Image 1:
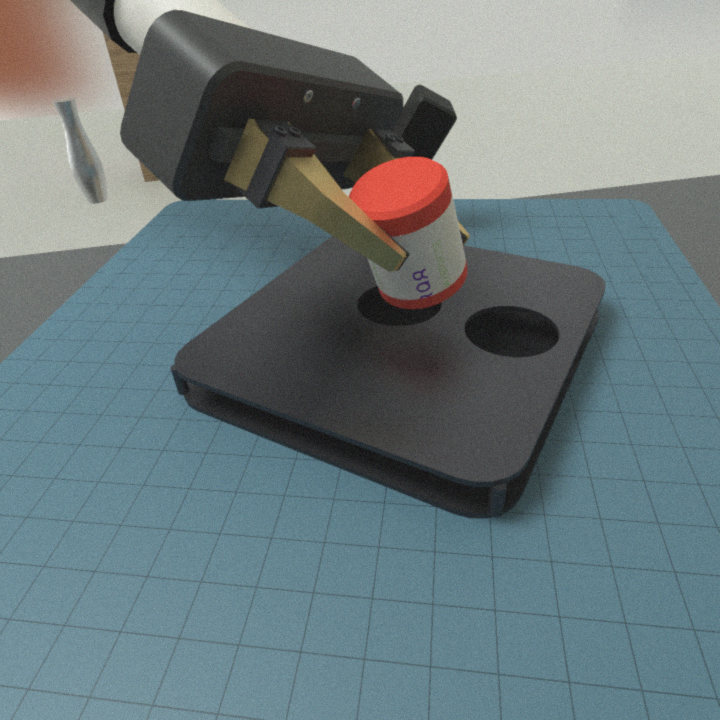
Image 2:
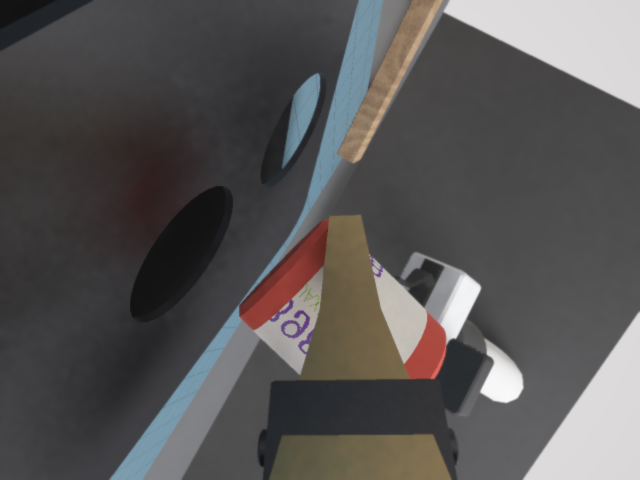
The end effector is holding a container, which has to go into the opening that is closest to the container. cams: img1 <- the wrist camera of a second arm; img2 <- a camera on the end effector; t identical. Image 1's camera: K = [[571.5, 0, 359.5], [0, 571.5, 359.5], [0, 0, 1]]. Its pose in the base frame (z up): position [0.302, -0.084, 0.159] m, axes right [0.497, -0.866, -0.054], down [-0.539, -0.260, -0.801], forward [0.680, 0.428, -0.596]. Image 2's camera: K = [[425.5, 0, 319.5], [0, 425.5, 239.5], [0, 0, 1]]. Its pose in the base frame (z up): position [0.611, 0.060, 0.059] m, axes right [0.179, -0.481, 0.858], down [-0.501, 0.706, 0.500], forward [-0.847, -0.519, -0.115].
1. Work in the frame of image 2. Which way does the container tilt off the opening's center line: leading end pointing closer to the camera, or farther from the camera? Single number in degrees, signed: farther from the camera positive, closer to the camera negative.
-12
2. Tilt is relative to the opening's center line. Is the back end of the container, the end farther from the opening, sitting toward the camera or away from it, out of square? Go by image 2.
Away from it
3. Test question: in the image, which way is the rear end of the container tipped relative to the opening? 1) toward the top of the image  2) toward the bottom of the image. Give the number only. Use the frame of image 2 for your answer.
2
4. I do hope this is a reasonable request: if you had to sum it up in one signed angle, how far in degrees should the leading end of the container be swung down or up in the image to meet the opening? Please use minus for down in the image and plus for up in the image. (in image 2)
-13°
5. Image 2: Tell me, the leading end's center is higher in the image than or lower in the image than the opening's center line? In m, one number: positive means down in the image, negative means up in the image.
-0.011
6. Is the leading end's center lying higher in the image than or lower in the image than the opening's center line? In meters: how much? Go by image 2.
0.011 m higher
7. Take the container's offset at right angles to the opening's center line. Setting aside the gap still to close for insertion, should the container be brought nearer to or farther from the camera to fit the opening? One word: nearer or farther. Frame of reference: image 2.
nearer
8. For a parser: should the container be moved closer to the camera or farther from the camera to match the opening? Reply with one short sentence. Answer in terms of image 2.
It should be moved closer to the camera.
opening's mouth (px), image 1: (399, 302)
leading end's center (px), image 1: (423, 280)
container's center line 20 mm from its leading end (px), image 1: (412, 243)
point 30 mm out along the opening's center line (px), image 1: (398, 244)
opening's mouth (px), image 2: (187, 254)
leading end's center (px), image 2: (281, 262)
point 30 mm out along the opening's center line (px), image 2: (286, 315)
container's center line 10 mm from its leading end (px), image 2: (306, 286)
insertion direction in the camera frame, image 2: [-0.86, -0.50, 0.12]
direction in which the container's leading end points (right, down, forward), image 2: [-0.71, -0.70, -0.07]
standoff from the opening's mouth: 0.020 m
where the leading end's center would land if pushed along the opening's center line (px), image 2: (224, 228)
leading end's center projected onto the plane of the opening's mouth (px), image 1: (422, 318)
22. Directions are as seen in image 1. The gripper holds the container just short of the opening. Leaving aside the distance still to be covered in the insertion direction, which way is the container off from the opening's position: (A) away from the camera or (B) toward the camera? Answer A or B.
B
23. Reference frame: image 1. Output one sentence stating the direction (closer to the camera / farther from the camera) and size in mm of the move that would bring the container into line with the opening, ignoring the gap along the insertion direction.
Move it 14 mm farther from the camera.
